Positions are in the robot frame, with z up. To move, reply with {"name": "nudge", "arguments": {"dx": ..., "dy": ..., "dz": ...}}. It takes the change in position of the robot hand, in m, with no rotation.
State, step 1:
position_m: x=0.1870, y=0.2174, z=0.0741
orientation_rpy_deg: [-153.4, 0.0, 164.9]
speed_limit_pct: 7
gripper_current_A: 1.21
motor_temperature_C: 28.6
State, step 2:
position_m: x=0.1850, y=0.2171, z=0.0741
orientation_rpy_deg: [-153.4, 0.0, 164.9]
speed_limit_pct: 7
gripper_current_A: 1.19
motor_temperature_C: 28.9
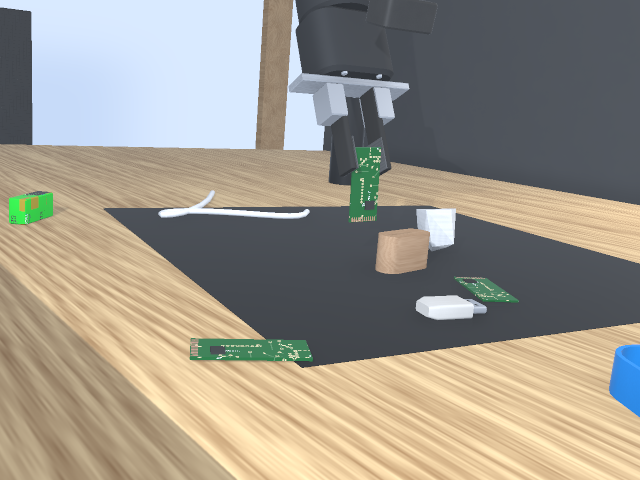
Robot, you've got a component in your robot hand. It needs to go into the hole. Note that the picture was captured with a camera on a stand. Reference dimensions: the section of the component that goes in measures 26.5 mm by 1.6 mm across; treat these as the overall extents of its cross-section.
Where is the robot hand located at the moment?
x=0.1850, y=0.2171, z=0.0741

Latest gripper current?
1.19 A

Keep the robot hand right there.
{"name": "nudge", "arguments": {"dx": 0.0000, "dy": 0.0000, "dz": 0.0000}}
